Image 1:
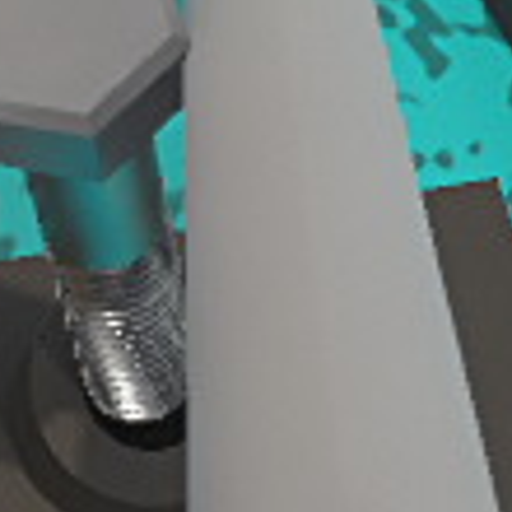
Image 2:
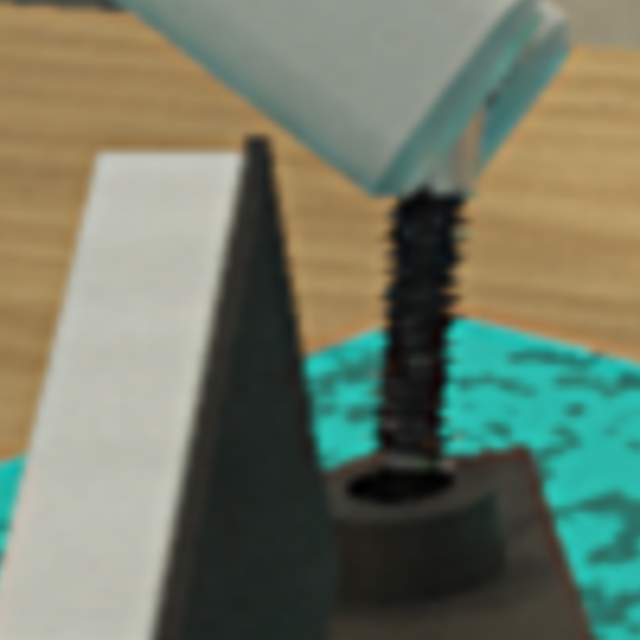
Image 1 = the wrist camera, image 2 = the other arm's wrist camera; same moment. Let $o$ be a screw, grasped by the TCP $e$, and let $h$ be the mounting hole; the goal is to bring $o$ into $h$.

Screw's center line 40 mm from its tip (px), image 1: x=64, y=56
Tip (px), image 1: x=140, y=370

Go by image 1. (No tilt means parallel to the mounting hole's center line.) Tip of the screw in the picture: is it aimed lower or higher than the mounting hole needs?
lower

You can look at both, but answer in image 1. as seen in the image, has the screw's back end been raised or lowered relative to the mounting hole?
it's been raised.
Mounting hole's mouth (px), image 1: x=145, y=386
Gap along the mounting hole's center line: 1 mm
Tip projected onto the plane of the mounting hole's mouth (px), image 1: x=135, y=377

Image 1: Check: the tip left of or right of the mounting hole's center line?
Left
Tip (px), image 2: x=407, y=464
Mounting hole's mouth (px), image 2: x=399, y=484

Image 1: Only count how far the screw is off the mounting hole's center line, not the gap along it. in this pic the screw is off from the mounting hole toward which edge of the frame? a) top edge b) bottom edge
a

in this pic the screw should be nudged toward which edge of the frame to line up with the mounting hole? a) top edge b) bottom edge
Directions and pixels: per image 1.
b
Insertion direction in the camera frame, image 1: [-0.24, 0.48, 0.84]
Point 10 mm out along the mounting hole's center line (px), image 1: x=184, y=340
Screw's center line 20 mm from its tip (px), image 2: x=426, y=224
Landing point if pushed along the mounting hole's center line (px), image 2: x=408, y=480

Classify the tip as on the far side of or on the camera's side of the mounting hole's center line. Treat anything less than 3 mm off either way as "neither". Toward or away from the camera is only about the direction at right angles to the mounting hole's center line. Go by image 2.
neither
